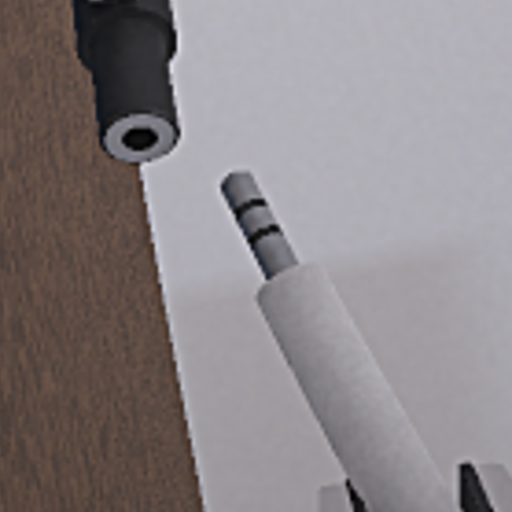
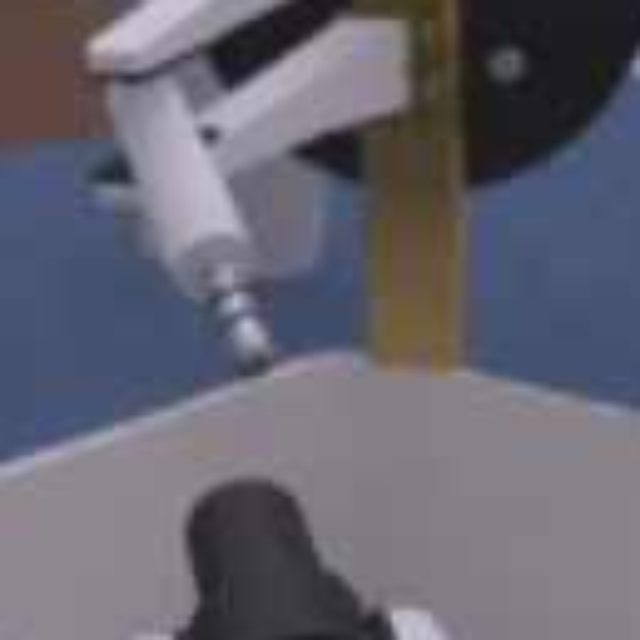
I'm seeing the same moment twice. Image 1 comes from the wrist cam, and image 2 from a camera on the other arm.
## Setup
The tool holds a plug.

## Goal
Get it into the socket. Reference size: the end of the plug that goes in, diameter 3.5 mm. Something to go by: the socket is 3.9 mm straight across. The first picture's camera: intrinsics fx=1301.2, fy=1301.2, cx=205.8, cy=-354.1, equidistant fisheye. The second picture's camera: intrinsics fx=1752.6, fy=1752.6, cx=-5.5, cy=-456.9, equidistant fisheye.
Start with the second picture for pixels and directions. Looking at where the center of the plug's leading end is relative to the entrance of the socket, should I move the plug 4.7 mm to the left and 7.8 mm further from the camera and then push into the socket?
Not yet. Tilt the plug's back end 2° to the right and 14° further from the camera, pivoting on its leading end. Then make that move, and push it straight in.
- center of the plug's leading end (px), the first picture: [234, 178]
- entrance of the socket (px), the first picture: [139, 138]
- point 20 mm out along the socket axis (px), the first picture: [161, 284]
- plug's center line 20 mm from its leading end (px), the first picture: [317, 336]
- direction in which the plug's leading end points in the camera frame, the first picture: [-0.36, -0.47, 0.81]
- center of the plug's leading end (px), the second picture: [257, 366]
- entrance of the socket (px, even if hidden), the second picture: [243, 526]
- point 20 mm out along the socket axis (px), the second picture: [209, 411]
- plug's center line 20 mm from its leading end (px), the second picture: [199, 230]
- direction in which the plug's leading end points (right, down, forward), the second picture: [0.12, 0.18, -0.98]
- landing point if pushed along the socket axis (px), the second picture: [277, 421]
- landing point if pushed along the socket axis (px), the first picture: [220, 111]
